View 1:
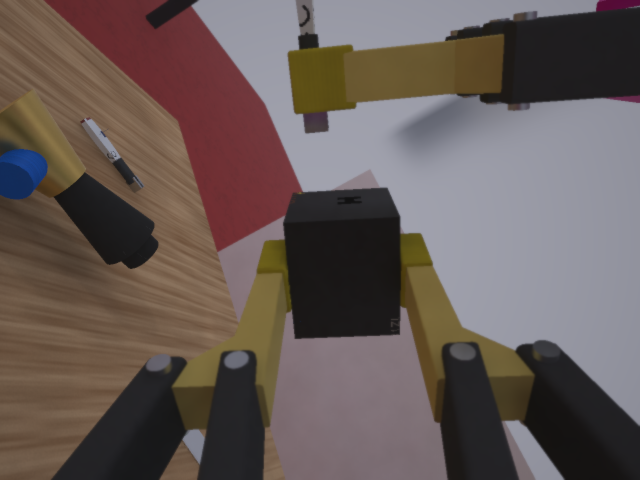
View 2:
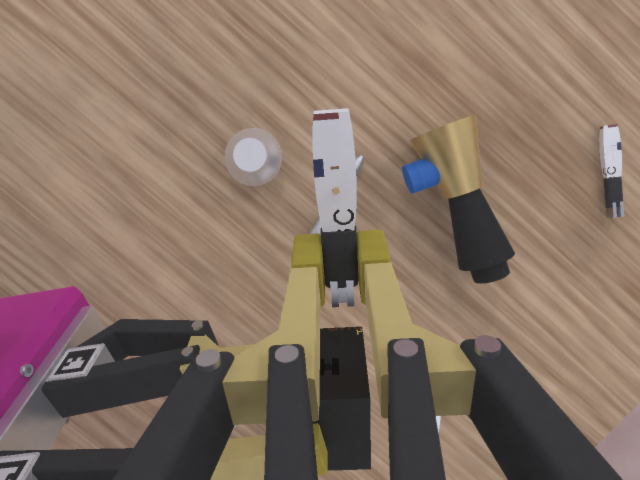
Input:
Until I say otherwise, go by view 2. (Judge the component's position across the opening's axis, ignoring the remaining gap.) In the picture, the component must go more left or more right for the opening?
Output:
More left
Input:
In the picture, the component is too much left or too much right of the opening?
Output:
Too much right
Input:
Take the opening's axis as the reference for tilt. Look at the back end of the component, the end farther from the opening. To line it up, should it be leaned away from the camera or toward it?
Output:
Toward it
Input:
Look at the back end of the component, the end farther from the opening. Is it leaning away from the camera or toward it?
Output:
Away
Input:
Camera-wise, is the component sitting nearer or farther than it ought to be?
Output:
farther
